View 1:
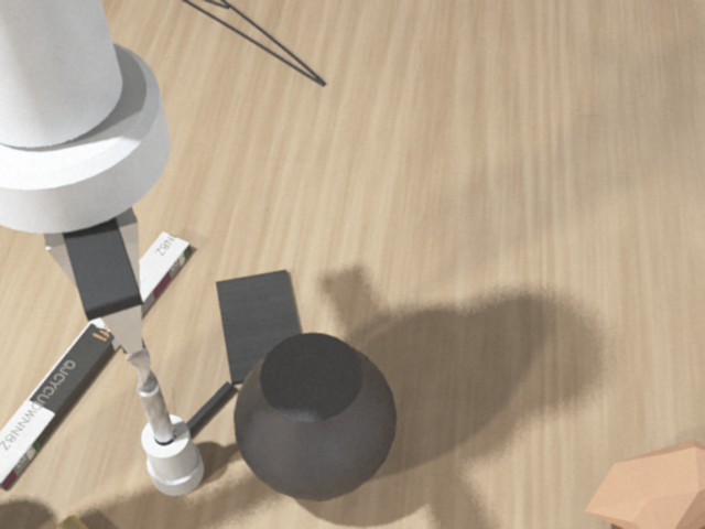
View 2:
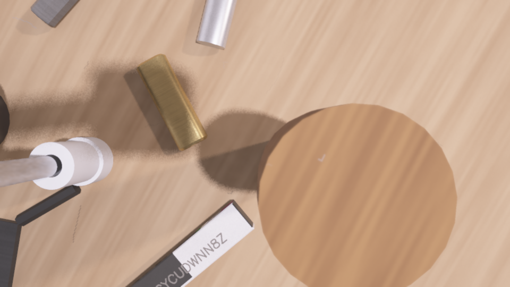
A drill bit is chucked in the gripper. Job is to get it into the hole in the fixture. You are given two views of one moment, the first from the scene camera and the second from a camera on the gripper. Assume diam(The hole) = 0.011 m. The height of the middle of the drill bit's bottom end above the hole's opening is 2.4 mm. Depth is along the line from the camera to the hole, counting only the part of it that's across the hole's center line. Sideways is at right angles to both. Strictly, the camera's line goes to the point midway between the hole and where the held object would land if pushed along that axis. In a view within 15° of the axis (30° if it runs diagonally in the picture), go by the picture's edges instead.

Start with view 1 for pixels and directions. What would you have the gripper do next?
It's lined up and straight, so push it straight in.
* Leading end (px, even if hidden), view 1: (164, 433)
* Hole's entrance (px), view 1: (165, 435)
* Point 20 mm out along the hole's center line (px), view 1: (158, 416)
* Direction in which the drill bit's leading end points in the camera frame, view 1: [0.01, 0.61, 0.79]
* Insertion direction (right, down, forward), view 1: [0.01, 0.60, 0.80]
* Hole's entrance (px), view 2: (50, 166)
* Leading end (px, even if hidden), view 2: (47, 166)
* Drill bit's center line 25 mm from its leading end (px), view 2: (10, 172)
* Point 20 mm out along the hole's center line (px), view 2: (22, 170)
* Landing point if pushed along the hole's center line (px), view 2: (50, 165)
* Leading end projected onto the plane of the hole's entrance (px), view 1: (165, 435)
